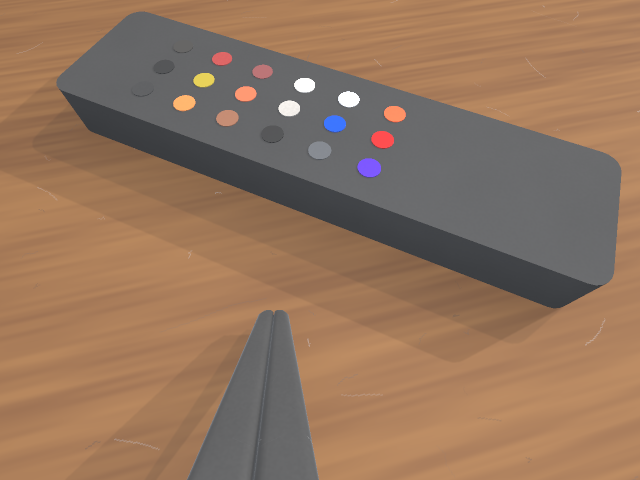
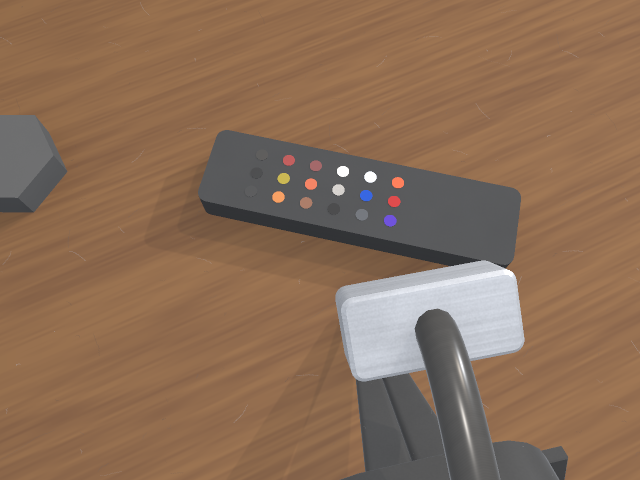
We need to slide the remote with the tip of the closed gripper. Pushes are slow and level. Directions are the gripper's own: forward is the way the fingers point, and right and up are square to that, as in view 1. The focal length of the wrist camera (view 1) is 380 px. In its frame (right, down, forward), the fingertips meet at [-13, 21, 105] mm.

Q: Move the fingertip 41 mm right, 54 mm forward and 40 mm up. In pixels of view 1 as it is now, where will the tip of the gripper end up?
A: [392, 133]

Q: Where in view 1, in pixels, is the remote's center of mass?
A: [322, 141]

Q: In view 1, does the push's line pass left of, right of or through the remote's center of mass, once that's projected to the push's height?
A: Right of it

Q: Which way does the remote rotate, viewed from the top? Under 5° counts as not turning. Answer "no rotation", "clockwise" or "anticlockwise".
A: anticlockwise
